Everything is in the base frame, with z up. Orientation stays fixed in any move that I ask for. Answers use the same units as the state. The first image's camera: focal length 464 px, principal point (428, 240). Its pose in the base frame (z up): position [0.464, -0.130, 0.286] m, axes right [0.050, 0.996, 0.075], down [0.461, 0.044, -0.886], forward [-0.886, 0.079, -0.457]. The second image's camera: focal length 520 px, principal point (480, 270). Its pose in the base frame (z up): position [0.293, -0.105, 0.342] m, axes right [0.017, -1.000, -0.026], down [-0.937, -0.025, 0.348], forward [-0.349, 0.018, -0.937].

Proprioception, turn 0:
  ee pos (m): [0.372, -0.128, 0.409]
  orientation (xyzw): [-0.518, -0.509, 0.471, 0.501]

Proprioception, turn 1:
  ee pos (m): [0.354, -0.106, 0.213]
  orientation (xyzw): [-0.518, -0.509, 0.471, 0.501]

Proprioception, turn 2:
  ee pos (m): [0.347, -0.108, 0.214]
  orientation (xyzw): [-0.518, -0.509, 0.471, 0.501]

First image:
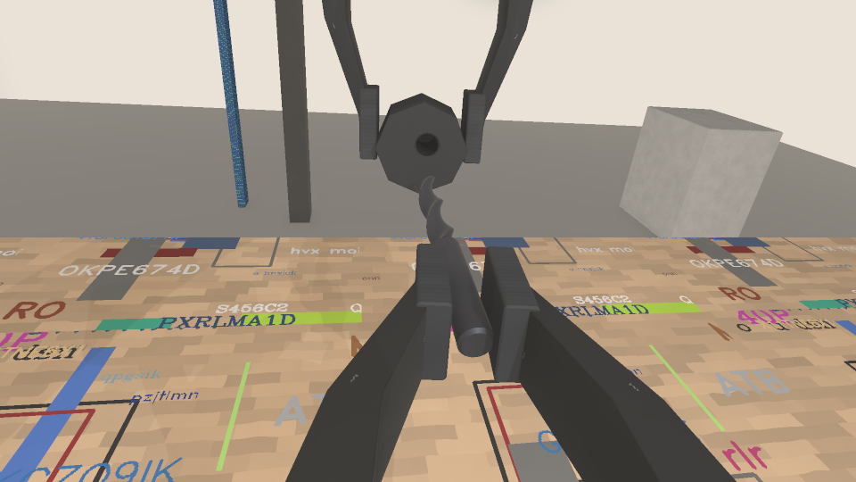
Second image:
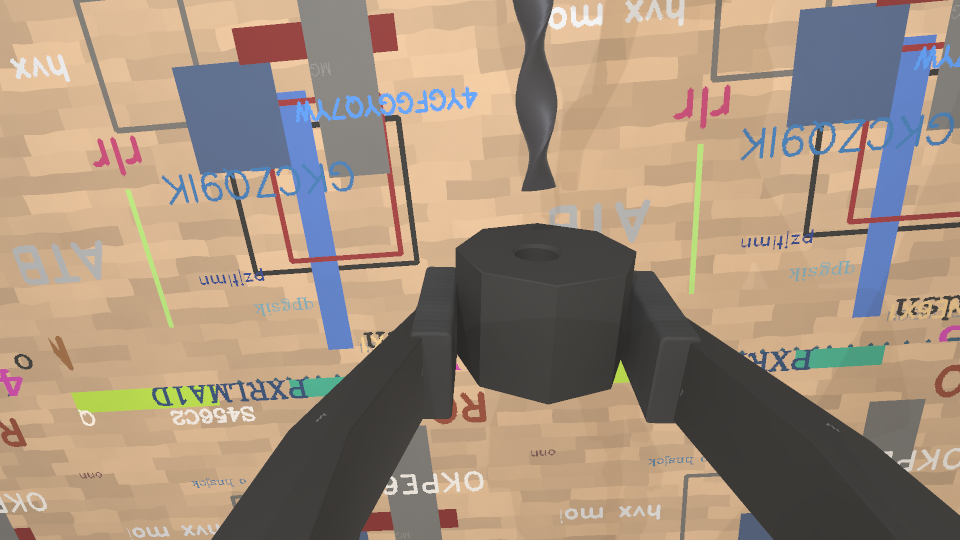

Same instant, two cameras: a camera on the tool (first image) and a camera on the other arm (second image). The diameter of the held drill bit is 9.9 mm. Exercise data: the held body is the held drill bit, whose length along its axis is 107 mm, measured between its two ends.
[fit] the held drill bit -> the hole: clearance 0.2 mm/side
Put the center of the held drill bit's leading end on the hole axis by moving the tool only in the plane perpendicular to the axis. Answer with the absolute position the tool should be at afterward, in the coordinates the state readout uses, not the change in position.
[0.347, -0.107, 0.227]
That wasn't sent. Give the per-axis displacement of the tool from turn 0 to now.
[-0.025, 0.020, -0.195]
